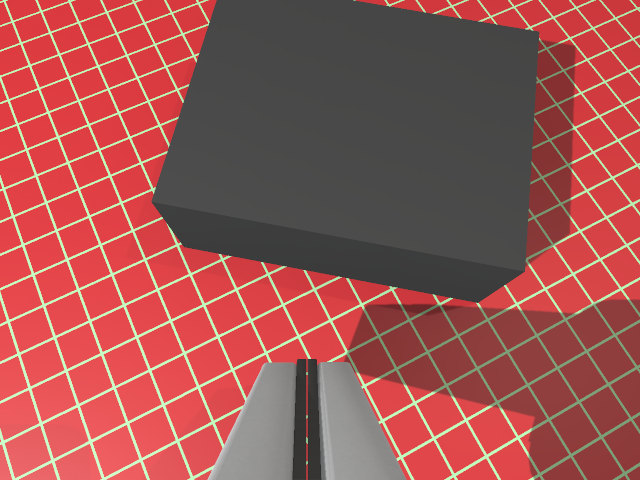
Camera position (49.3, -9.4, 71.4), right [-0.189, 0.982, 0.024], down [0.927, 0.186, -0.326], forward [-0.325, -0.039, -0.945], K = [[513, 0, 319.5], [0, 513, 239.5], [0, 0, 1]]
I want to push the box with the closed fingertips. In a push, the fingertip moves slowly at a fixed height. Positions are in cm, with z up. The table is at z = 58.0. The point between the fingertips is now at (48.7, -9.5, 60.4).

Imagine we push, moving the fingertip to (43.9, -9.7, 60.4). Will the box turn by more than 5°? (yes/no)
no

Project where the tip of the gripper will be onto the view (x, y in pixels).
(341, 179)
